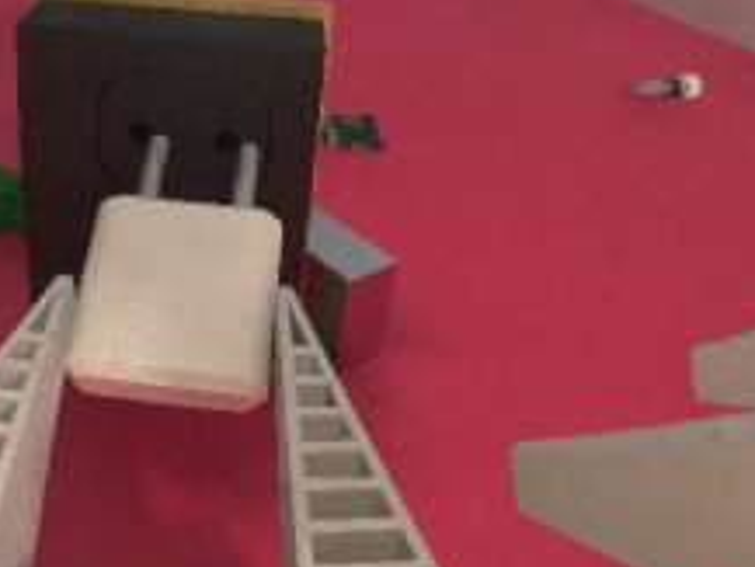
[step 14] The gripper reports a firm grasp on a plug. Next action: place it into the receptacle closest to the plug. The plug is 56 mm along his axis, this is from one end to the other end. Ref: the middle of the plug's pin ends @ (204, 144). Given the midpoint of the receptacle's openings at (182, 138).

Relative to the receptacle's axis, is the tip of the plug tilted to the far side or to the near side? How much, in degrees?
near side, 26°
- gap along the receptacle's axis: 4.5 mm
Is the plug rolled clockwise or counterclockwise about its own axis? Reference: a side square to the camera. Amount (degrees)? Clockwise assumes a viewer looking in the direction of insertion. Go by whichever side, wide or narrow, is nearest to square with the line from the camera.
counterclockwise, 8°
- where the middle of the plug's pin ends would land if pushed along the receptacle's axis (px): (206, 135)
